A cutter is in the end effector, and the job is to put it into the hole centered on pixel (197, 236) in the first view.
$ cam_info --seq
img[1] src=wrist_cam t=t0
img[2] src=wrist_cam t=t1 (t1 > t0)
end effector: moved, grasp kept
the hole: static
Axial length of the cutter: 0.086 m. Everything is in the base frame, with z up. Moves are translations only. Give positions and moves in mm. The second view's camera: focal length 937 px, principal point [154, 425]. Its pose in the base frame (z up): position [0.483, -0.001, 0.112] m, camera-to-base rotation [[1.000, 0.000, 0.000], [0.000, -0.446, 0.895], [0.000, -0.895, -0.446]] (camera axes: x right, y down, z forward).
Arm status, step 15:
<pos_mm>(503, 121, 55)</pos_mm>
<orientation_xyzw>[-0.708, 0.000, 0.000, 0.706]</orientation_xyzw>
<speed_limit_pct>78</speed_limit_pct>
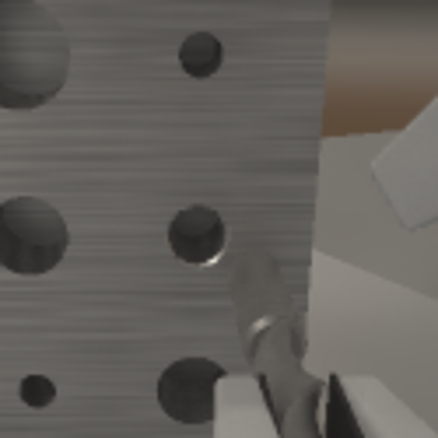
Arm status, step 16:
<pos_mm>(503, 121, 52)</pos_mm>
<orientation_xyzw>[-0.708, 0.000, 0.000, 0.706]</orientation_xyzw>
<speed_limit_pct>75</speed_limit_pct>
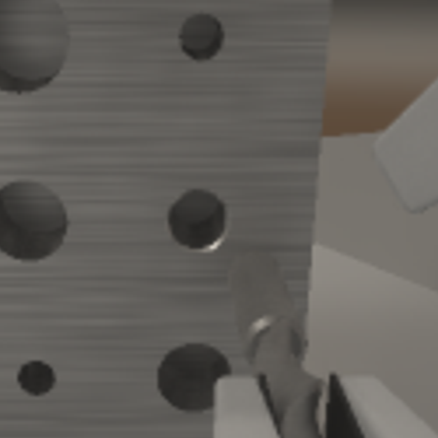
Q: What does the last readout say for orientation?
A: [-0.708, 0.000, 0.000, 0.706]
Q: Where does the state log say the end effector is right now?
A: (503, 121, 52)
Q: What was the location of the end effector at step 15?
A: (503, 121, 55)
